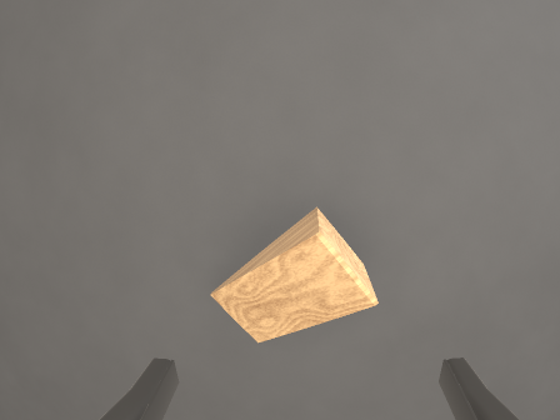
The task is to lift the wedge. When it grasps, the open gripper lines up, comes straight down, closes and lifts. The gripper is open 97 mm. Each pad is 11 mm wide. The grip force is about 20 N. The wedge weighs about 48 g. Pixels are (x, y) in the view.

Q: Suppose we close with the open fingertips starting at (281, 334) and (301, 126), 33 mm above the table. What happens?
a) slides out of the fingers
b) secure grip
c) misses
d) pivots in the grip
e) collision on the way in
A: a
